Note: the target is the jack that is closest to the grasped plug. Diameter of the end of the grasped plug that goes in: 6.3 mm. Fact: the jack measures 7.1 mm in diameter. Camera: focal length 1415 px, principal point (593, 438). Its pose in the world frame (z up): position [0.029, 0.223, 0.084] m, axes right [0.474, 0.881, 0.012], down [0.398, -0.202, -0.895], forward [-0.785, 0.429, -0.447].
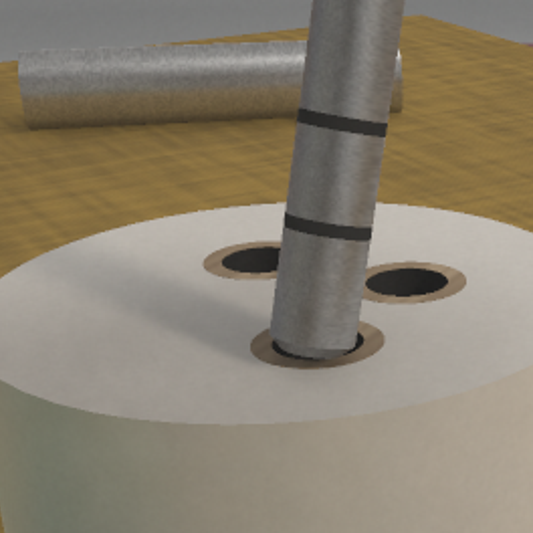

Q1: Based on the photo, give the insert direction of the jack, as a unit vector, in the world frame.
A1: [0.00, 0.00, -1.00]

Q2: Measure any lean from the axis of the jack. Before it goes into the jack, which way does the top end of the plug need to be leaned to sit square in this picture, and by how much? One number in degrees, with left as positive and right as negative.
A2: 12°

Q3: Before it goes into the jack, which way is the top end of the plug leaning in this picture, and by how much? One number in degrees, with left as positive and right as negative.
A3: -12°

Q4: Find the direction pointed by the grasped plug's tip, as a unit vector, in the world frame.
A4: [0.12, -0.25, -0.96]

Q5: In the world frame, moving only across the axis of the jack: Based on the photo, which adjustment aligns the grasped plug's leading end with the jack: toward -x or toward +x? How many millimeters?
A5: -x, 3.2 mm

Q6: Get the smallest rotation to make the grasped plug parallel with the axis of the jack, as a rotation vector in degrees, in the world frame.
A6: [15, 7, 0]

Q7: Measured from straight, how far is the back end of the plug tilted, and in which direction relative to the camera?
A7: 11°, away from the camera

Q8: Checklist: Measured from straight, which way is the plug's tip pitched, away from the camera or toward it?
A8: The tip is pitched 11° toward the camera.

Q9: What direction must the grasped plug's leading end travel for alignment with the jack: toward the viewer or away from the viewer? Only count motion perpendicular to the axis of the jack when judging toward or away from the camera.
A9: Away

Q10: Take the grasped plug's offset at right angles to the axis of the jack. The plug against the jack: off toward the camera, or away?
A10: toward the camera

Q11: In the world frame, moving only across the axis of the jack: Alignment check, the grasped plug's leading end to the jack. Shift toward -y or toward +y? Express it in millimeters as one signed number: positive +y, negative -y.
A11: +1.6
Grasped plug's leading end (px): (310, 351)
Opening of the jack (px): (318, 342)
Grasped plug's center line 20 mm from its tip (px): (348, 79)
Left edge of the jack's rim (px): (271, 345)
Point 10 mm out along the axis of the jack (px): (307, 217)
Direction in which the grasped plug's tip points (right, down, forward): [-0.18, 0.96, 0.22]
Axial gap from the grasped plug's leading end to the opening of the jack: 0.8 mm
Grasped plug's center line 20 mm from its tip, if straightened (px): (288, 81)
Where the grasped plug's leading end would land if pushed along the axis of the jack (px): (311, 361)
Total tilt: 16 degrees
